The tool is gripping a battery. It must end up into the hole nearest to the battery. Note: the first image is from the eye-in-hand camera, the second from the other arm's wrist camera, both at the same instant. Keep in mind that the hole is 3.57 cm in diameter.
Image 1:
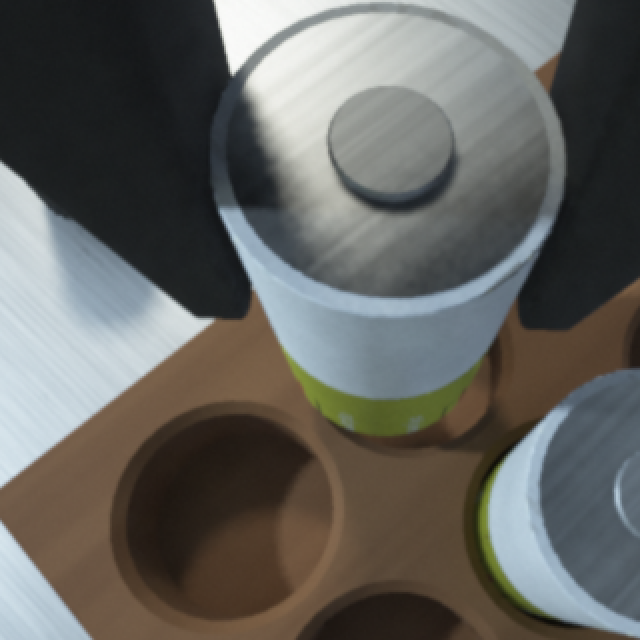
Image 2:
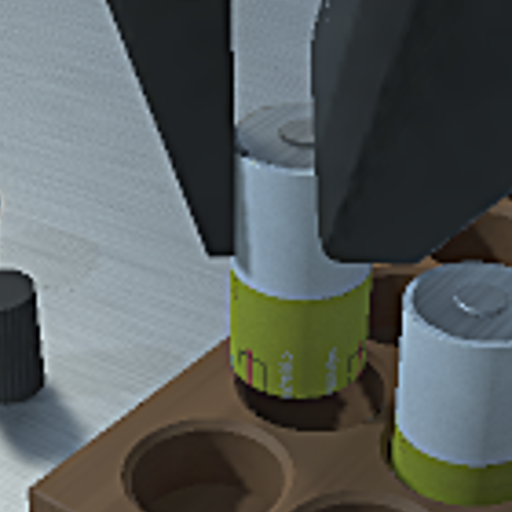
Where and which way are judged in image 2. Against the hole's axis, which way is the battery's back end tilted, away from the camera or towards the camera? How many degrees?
towards, 1.4 degrees
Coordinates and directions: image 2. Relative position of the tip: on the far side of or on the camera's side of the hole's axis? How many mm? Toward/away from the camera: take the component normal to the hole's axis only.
camera's side, 2.1 mm
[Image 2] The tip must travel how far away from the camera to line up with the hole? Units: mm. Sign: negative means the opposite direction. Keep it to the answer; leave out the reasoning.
+2.1
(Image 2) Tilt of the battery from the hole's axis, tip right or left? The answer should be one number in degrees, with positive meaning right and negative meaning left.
-1.0
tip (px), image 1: (385, 343)
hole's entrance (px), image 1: (410, 353)
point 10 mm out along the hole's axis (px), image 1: (412, 336)
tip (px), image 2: (297, 356)
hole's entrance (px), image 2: (313, 381)
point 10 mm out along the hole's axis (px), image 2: (314, 349)
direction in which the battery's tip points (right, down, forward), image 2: [0.01, 0.80, 0.59]
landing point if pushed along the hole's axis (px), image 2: (296, 386)
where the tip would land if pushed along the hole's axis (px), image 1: (385, 358)
